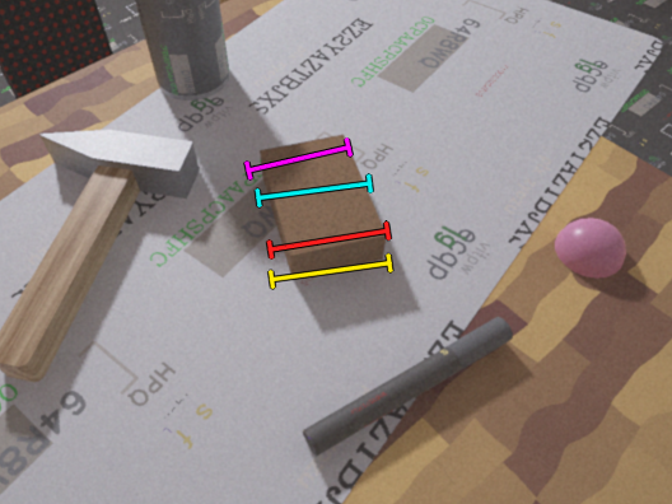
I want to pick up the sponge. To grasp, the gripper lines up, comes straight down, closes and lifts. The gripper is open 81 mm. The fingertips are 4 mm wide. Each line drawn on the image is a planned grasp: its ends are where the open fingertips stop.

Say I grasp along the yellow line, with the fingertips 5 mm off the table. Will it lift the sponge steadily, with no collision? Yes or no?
No
